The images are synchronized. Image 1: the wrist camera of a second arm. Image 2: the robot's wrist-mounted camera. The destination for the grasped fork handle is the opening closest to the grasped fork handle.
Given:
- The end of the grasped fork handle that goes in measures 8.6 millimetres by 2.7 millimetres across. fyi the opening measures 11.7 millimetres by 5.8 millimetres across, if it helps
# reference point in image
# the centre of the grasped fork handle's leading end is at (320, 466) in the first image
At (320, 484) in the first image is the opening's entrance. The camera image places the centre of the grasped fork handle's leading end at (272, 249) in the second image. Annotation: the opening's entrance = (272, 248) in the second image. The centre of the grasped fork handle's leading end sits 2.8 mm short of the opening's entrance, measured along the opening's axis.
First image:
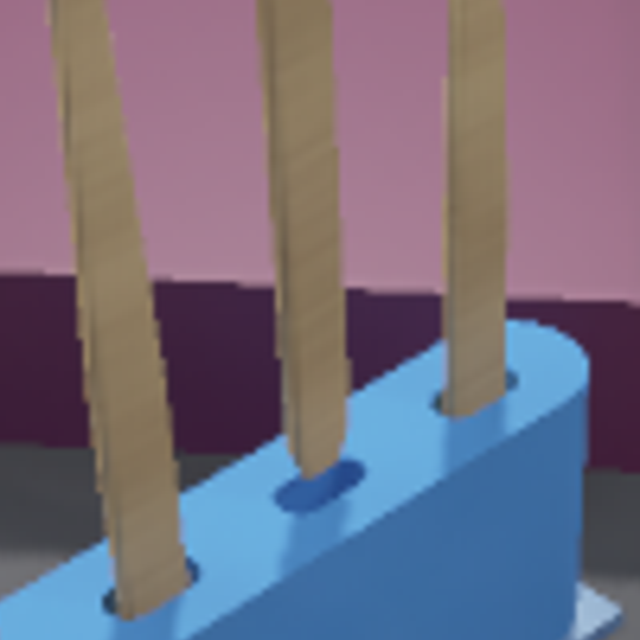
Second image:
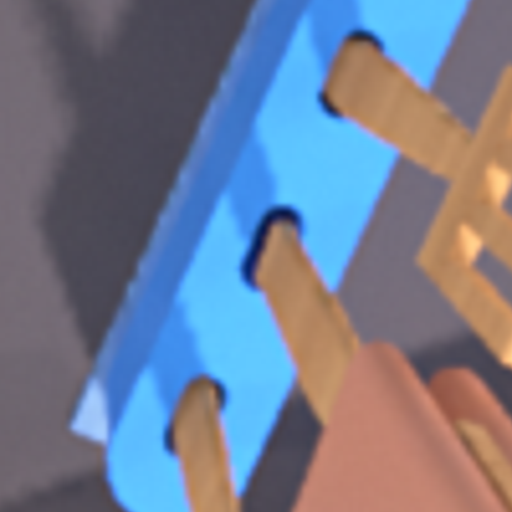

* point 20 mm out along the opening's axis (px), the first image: (311, 325)
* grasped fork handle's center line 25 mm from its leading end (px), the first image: (308, 260)
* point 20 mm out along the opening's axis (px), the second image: (288, 279)
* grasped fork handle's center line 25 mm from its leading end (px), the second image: (292, 289)
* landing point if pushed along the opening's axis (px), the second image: (270, 245)
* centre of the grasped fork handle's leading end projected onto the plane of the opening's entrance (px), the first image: (321, 487)
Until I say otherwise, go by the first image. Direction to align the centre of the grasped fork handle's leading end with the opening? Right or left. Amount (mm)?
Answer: 0 mm
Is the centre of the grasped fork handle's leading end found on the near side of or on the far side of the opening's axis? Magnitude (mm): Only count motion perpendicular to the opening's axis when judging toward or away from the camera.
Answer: near side, 1 mm
